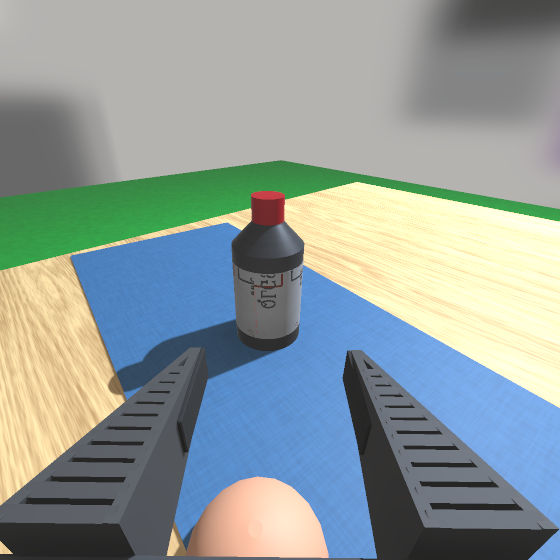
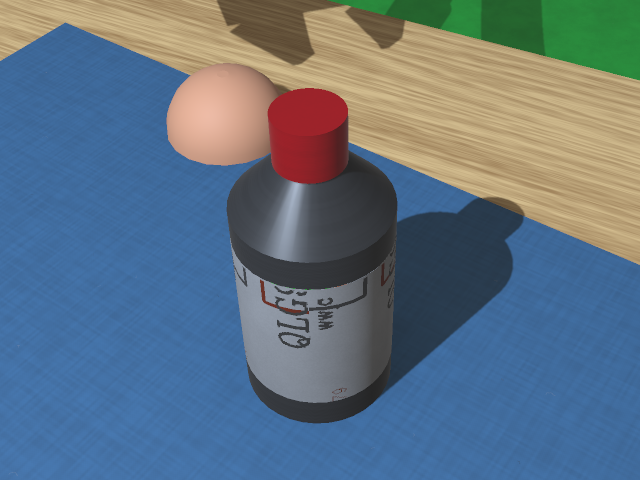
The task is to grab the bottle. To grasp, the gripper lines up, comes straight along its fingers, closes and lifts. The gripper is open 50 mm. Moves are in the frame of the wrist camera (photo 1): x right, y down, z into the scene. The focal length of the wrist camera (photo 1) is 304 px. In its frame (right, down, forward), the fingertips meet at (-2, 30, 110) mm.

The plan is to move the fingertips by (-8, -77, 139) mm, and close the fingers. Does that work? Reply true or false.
false

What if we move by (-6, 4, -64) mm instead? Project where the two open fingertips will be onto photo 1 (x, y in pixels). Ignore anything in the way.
(65, 500) and (392, 504)

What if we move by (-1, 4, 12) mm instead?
(212, 364) and (336, 366)

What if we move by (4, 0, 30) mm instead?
(231, 344) and (339, 346)

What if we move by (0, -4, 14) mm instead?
(215, 343) and (337, 345)
